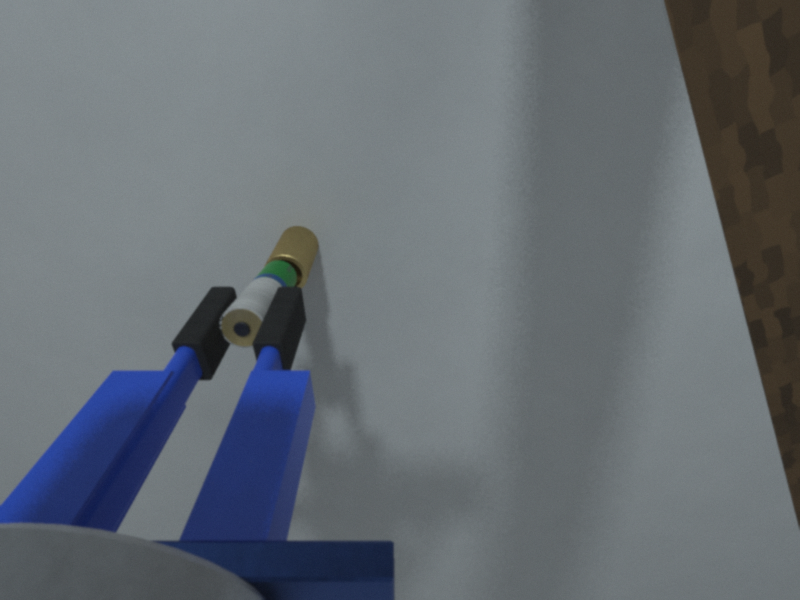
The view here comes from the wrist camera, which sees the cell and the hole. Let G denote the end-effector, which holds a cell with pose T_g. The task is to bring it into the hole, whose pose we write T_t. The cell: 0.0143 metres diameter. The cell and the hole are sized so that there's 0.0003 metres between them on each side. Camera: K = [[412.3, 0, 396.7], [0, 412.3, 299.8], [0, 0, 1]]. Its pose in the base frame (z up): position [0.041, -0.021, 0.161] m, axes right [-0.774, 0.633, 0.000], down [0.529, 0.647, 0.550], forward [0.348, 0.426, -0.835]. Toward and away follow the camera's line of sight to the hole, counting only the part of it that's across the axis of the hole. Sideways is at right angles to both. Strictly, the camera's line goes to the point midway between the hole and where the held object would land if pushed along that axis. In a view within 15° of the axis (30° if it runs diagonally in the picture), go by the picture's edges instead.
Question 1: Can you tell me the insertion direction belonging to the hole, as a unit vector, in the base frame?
[0.00, 0.00, -1.00]
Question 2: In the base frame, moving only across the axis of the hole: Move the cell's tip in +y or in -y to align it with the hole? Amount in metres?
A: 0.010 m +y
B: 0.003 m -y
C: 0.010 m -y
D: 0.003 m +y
D
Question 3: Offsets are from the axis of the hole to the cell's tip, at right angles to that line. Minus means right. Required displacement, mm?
-2 mm
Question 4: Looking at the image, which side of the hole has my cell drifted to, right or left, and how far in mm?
Left, 2 mm
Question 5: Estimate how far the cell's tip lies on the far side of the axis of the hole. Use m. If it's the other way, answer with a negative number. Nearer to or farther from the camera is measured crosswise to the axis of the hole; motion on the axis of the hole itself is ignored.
-0.003
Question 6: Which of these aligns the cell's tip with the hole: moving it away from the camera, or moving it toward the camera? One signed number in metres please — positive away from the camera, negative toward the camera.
0.003
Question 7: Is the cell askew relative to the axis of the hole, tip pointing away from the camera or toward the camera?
away
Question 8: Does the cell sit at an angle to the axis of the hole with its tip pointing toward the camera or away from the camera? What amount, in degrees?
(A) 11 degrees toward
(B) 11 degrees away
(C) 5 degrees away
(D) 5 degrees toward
B
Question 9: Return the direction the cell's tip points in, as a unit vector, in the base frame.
[0.15, 0.13, -0.98]
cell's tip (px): (279, 276)
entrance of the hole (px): (285, 274)
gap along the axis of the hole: 0.008 m
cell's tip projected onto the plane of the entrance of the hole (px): (284, 267)
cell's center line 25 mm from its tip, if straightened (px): (263, 310)
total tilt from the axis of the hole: 12 degrees
